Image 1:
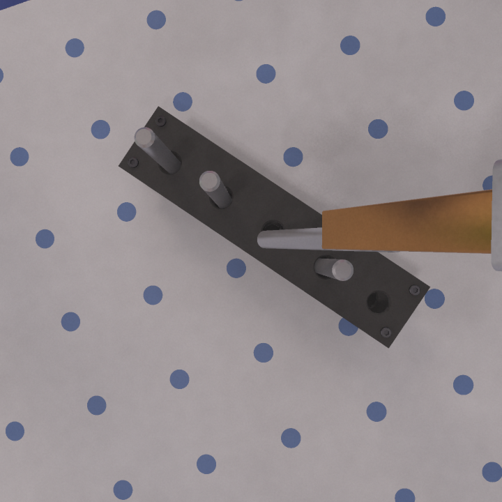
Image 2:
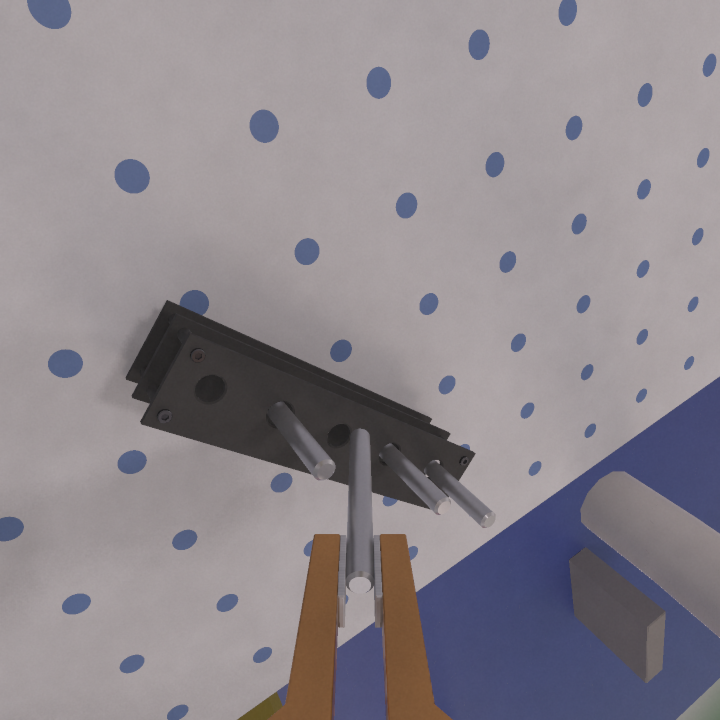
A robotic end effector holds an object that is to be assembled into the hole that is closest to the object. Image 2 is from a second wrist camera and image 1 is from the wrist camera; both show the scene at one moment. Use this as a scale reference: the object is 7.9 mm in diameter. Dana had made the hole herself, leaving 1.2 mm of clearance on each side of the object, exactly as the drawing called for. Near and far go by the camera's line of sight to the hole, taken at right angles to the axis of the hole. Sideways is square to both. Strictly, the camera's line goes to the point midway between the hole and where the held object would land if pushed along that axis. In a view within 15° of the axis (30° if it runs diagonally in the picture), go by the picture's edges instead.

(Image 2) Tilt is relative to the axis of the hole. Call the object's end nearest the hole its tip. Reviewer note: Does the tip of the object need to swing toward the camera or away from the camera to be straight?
The tip needs to swing 19° toward the camera.
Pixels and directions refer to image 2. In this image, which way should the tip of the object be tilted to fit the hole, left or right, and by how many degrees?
Left, 21 degrees
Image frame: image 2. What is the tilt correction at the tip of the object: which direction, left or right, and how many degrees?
Left, 21°
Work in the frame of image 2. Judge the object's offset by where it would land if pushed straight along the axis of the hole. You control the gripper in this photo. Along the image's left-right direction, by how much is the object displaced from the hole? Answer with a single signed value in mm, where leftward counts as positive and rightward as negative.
-5.9 mm
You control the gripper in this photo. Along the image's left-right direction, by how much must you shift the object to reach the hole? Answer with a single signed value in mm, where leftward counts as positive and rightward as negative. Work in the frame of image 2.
+5.9 mm
